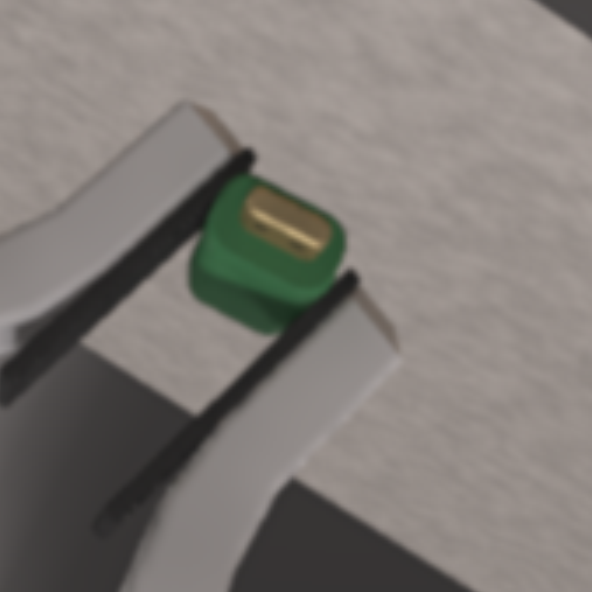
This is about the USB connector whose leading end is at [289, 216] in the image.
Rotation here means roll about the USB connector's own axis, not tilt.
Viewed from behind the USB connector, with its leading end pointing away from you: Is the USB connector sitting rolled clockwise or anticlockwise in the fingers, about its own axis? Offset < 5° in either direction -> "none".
clockwise

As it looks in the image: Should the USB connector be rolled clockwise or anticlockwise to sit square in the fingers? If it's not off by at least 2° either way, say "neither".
clockwise

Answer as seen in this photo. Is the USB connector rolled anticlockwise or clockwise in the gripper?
anticlockwise
